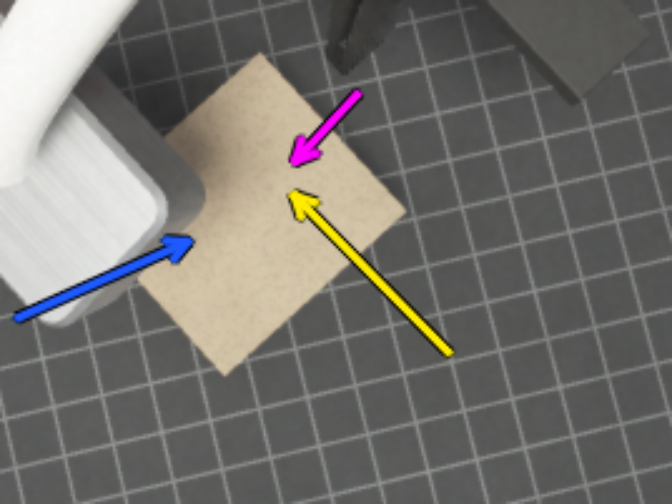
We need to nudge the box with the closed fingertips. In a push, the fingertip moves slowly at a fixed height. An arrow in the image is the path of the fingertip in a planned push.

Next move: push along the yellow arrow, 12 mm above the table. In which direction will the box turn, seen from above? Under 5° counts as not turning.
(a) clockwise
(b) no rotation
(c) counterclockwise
c
